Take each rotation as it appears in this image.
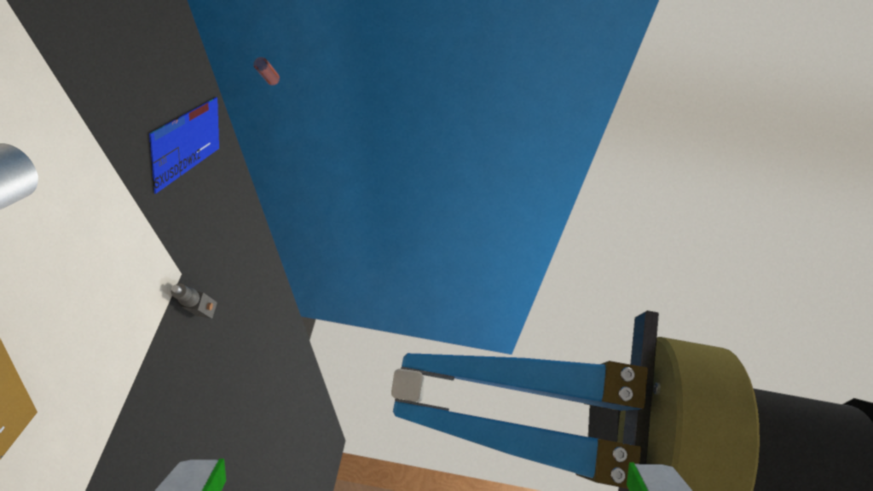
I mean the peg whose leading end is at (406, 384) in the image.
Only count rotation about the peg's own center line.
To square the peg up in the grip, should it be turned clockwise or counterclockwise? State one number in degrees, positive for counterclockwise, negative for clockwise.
-3
